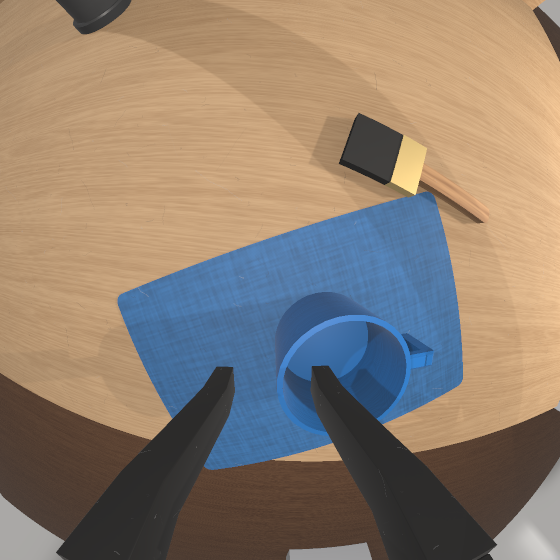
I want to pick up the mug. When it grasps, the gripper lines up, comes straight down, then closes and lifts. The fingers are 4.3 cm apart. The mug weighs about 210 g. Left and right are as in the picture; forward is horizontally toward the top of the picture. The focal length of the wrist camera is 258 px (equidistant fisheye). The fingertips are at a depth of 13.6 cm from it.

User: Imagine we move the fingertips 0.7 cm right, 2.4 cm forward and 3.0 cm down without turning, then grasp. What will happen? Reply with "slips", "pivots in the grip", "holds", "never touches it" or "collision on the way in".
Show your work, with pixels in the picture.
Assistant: Open fingertips: (248, 323) and (315, 323)
Their height above the table: 5.2 cm
Way in: a finger hits the mug at (338, 322).
Answer: collision on the way in
